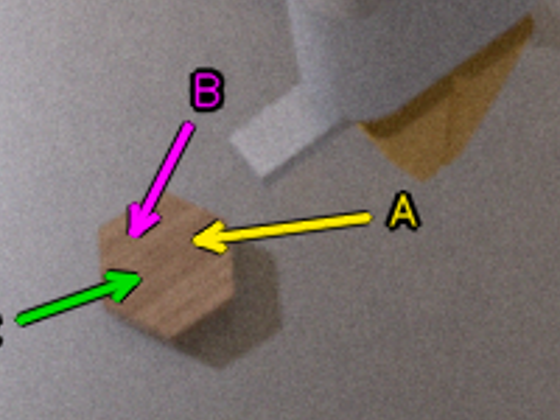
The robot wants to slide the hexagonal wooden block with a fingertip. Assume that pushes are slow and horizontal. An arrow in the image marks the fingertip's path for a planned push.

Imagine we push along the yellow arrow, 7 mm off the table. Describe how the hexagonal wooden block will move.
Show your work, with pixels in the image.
The push goes from (366, 217) to (198, 240).
In the image, it goes mostly left.
The center of mass is at (166, 267).
The push's line passes above the center of mass.
Pushing left, above the center of mass, turns it counterclockwise.
Answer: It slides, and turns counterclockwise by about 30° (seen from above).
